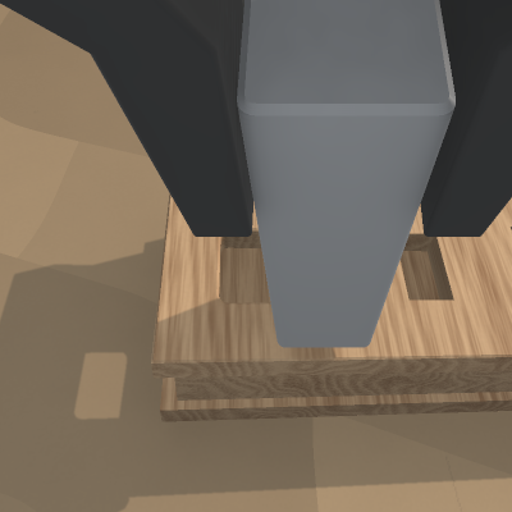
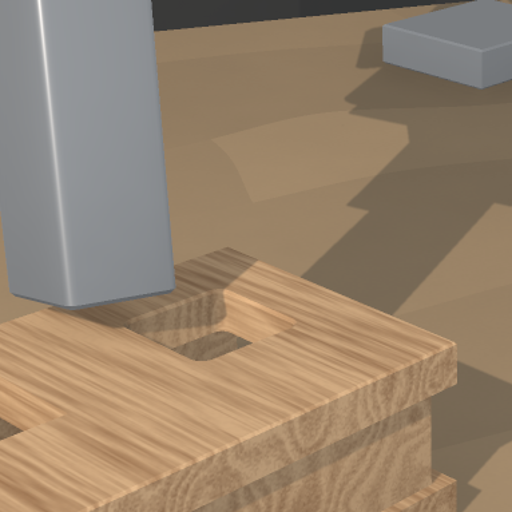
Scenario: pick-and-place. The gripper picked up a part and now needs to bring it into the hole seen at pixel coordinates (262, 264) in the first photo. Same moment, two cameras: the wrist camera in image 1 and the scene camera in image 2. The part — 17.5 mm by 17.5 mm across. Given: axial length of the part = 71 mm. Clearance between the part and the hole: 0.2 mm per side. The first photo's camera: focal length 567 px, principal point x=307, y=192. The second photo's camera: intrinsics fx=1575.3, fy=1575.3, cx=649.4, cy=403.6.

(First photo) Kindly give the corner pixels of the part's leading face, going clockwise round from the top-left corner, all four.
x=282, y=264, x=363, y=264, x=367, y=344, x=280, y=344

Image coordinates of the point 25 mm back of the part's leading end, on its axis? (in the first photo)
x=327, y=250

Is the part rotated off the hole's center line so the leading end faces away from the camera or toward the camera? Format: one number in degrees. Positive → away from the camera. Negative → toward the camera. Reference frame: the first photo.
12

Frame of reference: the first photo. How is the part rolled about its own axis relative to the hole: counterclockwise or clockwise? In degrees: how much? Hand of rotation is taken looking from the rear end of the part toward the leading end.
clockwise, 4°

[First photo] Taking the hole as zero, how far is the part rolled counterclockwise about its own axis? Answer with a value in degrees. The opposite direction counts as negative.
-4

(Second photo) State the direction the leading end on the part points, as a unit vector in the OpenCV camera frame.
[0.00, 0.96, 0.27]

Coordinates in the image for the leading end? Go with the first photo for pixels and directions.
x=323, y=303

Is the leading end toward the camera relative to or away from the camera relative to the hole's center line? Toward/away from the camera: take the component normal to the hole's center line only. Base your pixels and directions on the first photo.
toward

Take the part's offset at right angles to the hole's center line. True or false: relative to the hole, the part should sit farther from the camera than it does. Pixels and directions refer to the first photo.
True

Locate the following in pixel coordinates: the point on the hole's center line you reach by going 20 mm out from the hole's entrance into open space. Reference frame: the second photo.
x=200, y=195

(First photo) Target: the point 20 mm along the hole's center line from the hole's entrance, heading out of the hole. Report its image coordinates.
x=270, y=203

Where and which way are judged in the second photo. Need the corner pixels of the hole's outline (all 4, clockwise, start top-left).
x=121, y=323, x=219, y=288, x=298, y=323, x=201, y=361

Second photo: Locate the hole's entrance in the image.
x=210, y=323

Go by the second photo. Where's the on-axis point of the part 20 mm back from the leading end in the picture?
x=79, y=155

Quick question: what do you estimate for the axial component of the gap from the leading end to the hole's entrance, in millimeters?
4.5 mm

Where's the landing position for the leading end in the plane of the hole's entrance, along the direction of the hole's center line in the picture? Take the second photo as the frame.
x=96, y=322

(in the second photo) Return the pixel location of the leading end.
x=93, y=294

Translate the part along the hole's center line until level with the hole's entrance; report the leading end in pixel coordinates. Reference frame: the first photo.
x=320, y=314
